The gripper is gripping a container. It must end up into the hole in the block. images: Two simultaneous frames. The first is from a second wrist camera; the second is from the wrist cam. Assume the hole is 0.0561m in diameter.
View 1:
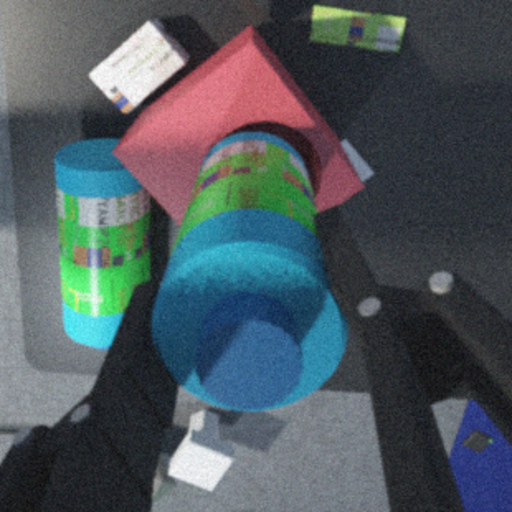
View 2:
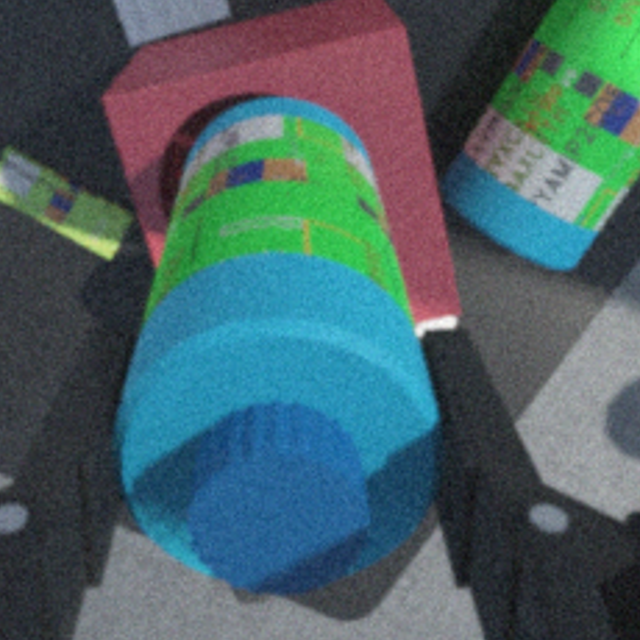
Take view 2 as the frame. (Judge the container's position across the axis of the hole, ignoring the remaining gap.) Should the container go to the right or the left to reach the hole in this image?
The left
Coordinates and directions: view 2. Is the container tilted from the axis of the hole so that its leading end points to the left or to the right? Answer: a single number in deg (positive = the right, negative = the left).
0
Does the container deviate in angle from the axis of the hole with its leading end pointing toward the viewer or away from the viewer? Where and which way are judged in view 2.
toward
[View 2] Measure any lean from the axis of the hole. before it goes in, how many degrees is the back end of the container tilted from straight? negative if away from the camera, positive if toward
-3°
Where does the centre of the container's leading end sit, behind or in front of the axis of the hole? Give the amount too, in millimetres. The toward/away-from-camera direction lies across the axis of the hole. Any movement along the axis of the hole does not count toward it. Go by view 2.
in front, 1 mm
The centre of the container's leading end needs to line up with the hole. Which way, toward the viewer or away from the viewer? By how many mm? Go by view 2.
away, 1 mm
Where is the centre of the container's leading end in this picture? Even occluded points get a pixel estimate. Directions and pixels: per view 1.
[253, 183]
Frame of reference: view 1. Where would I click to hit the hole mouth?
[264, 175]
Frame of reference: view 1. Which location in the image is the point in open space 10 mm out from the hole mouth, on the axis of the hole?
[265, 183]
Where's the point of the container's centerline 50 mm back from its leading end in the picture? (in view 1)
[251, 227]
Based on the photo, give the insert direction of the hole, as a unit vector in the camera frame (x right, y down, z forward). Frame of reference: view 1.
[0.00, -0.32, 0.95]
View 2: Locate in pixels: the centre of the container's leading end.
[278, 185]
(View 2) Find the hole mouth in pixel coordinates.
[255, 187]
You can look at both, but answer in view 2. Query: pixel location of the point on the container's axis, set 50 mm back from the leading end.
[278, 268]
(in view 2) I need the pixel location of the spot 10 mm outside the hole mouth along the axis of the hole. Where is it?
[254, 199]
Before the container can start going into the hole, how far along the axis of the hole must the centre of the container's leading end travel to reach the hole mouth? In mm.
1 mm
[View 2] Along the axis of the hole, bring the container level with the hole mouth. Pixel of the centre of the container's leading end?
[278, 183]
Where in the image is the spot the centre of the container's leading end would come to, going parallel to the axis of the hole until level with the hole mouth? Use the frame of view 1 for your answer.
[252, 182]
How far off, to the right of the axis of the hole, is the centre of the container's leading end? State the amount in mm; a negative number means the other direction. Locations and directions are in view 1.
-6
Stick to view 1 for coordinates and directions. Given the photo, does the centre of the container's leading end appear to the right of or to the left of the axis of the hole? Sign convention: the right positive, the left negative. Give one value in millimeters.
-6
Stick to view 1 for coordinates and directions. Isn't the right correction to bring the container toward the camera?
Yes
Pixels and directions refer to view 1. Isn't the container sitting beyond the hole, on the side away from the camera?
Yes
